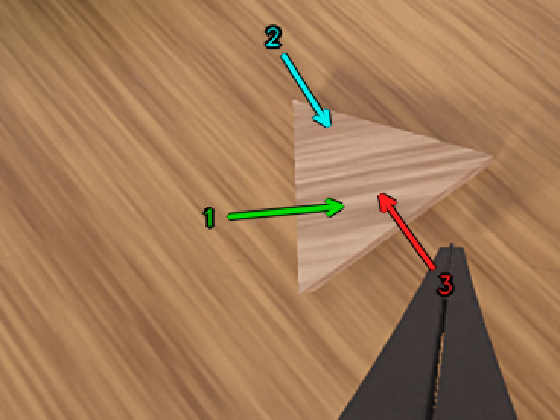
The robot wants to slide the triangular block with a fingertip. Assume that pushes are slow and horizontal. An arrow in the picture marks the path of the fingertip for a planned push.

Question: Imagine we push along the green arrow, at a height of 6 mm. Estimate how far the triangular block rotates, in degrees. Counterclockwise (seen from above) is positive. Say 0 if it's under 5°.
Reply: 11
